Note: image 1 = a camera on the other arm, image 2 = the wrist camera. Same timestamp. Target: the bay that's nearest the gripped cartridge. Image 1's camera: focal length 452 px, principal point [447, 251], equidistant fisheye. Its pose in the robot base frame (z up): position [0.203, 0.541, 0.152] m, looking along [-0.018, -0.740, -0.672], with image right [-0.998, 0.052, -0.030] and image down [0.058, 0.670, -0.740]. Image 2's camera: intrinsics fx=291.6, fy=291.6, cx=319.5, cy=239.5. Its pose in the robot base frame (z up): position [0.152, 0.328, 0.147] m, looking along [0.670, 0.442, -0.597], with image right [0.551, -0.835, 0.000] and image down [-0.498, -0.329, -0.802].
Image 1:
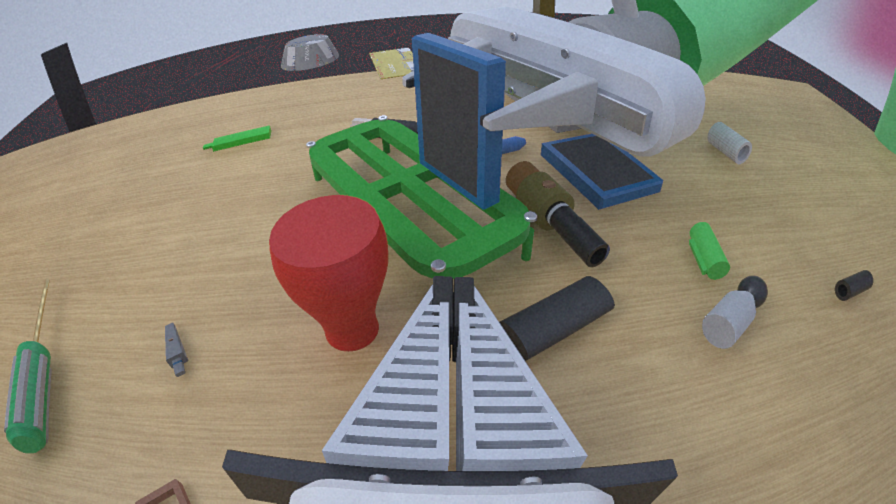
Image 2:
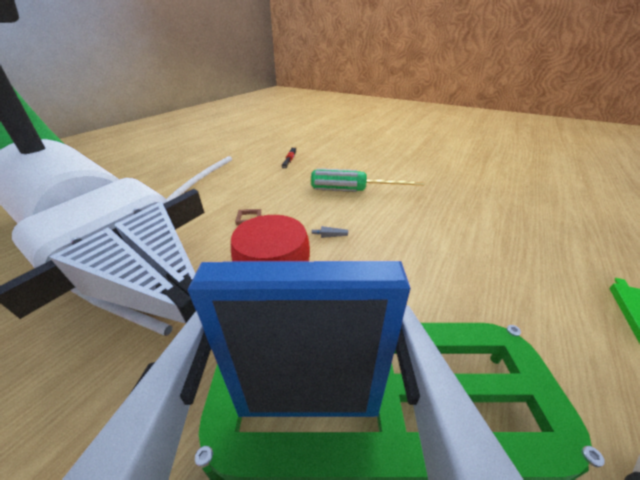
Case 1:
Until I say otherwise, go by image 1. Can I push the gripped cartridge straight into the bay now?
Yes. It's lined up and straight, so slide it straight in.
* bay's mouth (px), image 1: [457, 193]
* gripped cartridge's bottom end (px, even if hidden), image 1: [457, 183]
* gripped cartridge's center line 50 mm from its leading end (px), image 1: [455, 86]
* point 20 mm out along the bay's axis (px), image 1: [456, 158]
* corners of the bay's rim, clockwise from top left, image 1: [415, 175], [436, 166], [505, 215], [482, 227]
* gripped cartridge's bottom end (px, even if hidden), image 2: [308, 405]
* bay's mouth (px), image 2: [309, 412]
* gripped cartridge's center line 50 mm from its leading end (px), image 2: [303, 320]
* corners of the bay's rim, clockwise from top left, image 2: [242, 394], [376, 394], [382, 432], [234, 432]
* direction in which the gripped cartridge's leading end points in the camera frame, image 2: [0.01, 0.80, 0.60]
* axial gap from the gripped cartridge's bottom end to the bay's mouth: 6.1 mm
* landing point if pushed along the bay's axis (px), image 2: [309, 412]
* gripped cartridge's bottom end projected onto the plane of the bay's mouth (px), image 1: [457, 193]

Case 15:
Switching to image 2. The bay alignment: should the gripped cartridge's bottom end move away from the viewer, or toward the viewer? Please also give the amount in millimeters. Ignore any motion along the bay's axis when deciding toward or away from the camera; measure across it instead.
0.0 mm
